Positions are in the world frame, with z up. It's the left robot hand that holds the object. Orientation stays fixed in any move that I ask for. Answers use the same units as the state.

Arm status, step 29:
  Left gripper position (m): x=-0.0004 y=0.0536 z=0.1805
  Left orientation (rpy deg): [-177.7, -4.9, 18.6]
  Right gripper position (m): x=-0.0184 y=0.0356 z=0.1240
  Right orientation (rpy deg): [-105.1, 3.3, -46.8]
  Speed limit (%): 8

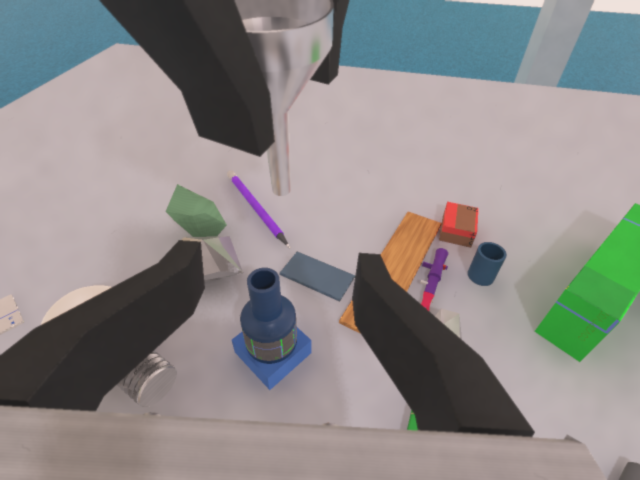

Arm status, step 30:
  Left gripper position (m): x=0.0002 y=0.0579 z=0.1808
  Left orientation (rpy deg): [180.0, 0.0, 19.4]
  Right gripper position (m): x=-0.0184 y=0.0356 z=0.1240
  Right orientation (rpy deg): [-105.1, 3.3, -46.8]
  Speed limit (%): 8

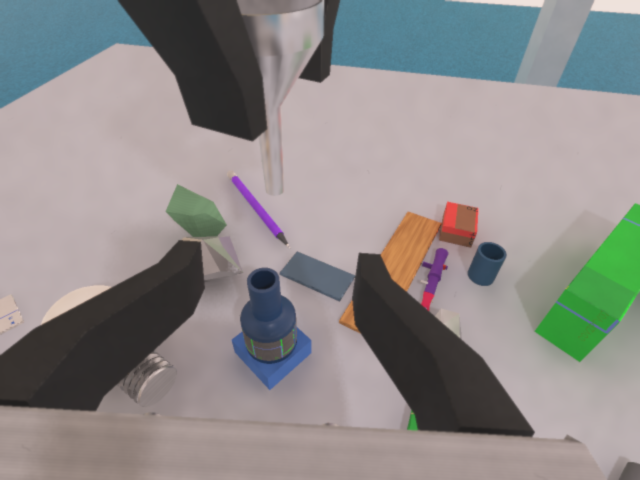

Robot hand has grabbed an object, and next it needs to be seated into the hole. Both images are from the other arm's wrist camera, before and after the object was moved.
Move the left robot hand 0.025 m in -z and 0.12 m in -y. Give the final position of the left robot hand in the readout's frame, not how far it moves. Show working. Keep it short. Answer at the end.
Now at x=0.0002 y=0.0579 z=0.1808
Move by x=0.0000 y=-0.1200 z=-0.0250
x: 0.0002 + 0.0000 = 0.0002
y: 0.0579 - 0.1200 = -0.0621
z: 0.1808 - 0.0250 = 0.1558
Final answer: x=0.0002 y=-0.0621 z=0.1558
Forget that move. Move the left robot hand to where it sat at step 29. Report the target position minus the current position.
x=-0.0006 y=-0.0043 z=-0.0003
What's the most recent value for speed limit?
8%
